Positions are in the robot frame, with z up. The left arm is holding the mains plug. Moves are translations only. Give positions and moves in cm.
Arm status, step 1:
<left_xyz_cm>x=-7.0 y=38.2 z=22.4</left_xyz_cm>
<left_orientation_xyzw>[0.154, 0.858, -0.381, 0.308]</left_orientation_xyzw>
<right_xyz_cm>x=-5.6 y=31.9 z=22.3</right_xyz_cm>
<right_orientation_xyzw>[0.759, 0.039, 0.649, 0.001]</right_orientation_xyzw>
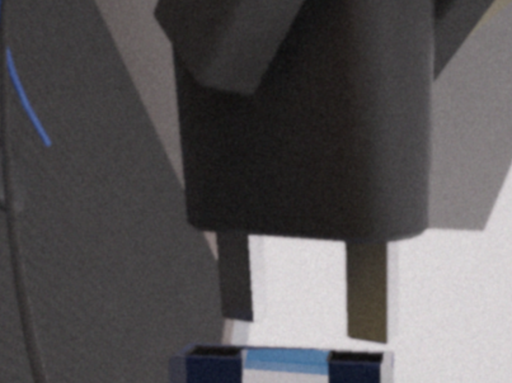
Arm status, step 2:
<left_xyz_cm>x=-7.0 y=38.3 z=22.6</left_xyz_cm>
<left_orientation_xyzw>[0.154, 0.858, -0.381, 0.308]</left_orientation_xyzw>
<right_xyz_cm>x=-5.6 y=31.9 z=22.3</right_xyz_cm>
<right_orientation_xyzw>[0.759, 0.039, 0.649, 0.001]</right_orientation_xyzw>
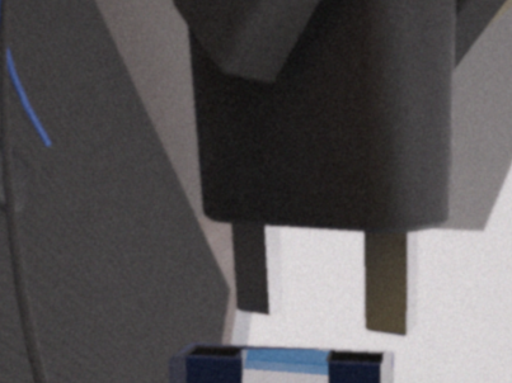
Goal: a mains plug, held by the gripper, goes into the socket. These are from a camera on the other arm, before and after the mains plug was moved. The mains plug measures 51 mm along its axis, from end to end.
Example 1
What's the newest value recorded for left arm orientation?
[0.154, 0.858, -0.381, 0.308]
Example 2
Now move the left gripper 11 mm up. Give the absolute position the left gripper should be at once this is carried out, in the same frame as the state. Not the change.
x=-7.0 y=38.3 z=23.7
